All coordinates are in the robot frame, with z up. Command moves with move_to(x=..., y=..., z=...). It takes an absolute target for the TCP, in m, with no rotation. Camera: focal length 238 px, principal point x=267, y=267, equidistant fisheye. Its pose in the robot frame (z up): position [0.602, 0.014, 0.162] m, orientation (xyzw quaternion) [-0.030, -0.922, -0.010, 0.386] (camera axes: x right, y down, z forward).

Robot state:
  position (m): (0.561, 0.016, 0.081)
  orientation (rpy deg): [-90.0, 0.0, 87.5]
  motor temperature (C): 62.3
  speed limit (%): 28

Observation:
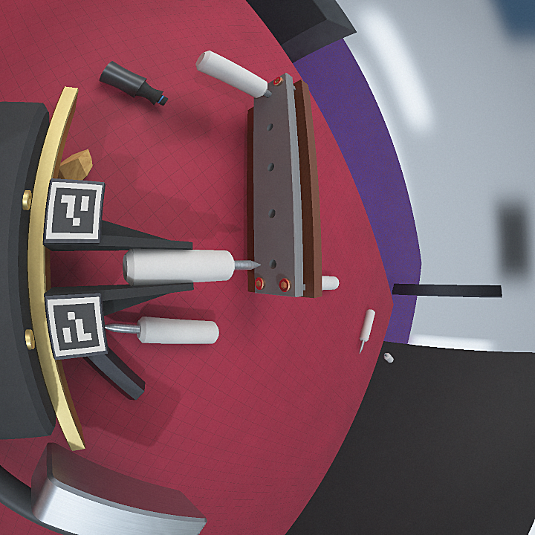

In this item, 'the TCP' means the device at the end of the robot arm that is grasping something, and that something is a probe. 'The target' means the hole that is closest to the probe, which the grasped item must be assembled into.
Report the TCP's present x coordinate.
0.561
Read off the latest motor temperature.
62.3 C
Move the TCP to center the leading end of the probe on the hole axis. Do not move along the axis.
move_to(x=0.561, y=0.016, z=0.081)
